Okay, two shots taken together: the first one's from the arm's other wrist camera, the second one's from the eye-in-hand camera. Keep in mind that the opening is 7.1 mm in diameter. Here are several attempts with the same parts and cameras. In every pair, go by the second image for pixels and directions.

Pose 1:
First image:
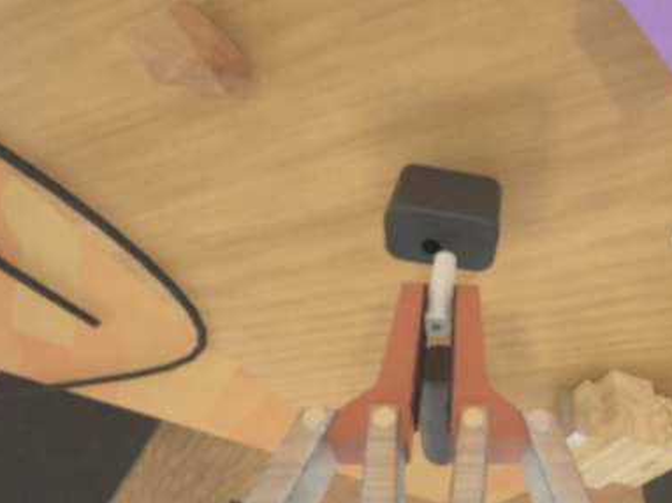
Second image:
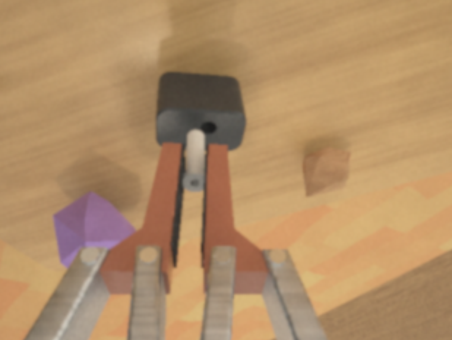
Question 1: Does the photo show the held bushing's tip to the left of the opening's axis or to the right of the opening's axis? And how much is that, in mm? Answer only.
5.6 mm left
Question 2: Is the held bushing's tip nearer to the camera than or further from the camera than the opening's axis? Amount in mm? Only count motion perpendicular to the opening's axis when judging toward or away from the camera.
0.4 mm nearer
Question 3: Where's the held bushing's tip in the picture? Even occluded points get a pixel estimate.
(195, 136)

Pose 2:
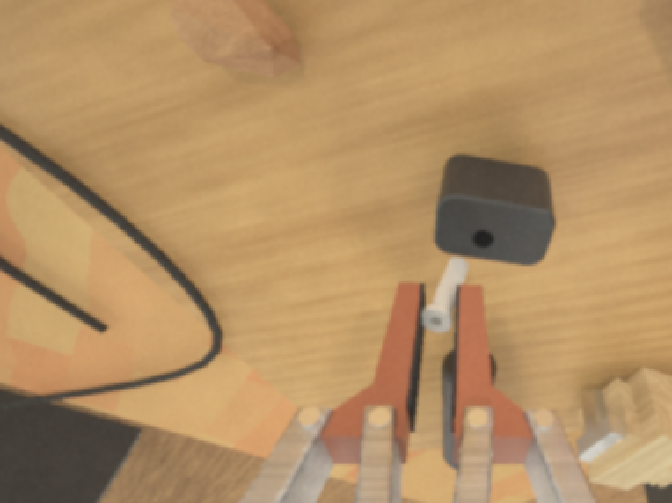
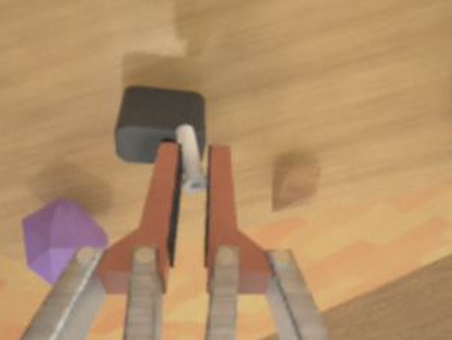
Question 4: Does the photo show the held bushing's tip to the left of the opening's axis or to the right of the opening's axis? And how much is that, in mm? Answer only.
6.5 mm right
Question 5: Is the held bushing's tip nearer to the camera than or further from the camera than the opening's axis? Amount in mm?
10.4 mm nearer
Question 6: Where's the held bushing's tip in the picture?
(184, 131)

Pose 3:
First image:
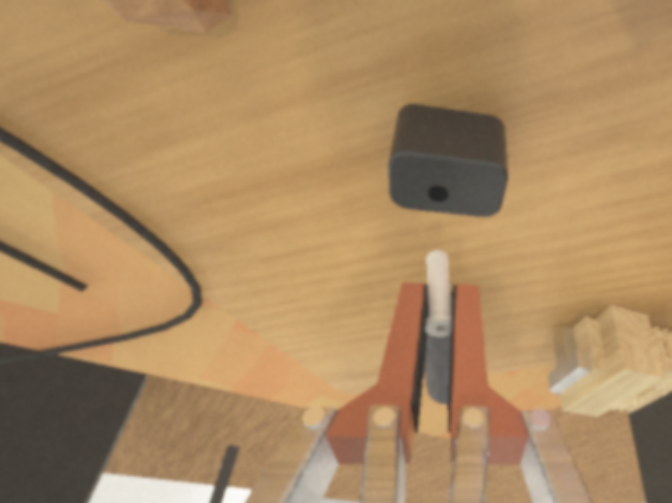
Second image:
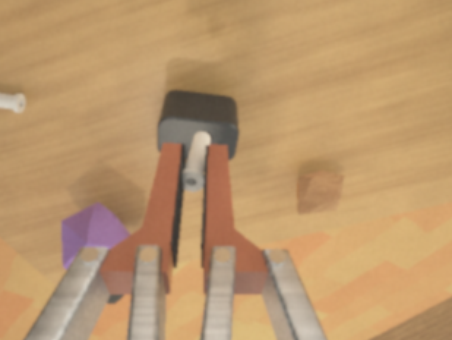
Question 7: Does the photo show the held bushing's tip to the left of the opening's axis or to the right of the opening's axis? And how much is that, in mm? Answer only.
0.9 mm left
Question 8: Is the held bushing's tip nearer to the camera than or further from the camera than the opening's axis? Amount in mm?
11.6 mm nearer
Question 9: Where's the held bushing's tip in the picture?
(202, 138)
